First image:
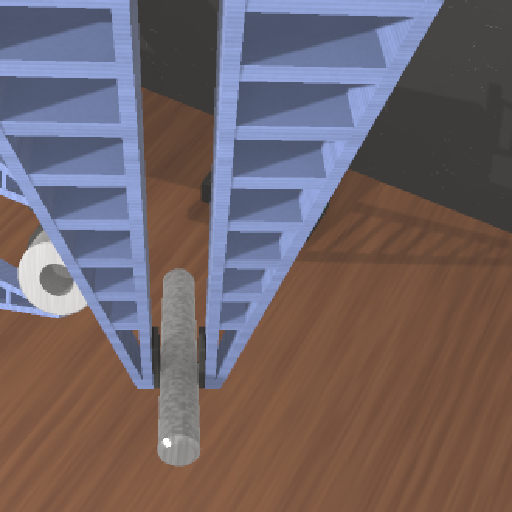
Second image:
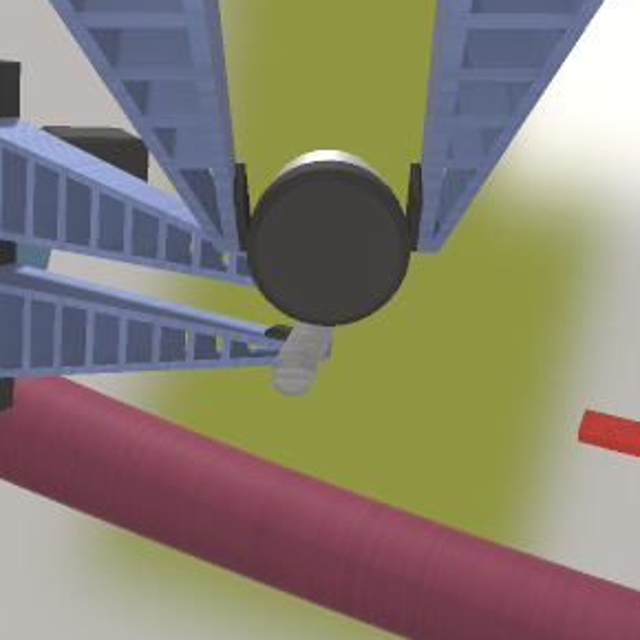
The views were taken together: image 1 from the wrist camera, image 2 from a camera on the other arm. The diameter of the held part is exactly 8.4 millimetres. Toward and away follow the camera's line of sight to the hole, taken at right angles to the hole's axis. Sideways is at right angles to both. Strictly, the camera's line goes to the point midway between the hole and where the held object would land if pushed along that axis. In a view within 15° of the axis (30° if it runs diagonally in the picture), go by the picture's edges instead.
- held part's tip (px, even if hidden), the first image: [178, 280]
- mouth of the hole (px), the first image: [56, 280]
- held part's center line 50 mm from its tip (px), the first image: [179, 399]
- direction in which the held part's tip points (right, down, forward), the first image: [-0.04, -0.64, 0.77]
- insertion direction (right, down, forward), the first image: [0.02, -0.53, 0.85]
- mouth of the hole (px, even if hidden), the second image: [328, 212]
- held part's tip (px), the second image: [290, 377]
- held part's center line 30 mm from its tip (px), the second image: [313, 332]
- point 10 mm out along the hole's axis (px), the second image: [328, 198]
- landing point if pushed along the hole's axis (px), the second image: [289, 393]
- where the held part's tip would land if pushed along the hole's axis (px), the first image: [180, 270]
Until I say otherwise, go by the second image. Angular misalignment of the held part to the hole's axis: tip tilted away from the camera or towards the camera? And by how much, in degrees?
towards, 4°
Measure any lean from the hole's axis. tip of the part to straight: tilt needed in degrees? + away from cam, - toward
+4°
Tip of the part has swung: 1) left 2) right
1
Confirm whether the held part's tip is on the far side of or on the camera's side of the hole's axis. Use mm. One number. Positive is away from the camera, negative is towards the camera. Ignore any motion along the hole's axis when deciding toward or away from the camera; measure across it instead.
34.4
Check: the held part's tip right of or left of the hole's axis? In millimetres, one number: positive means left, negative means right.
5.2
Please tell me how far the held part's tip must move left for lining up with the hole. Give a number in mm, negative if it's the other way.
-5.2
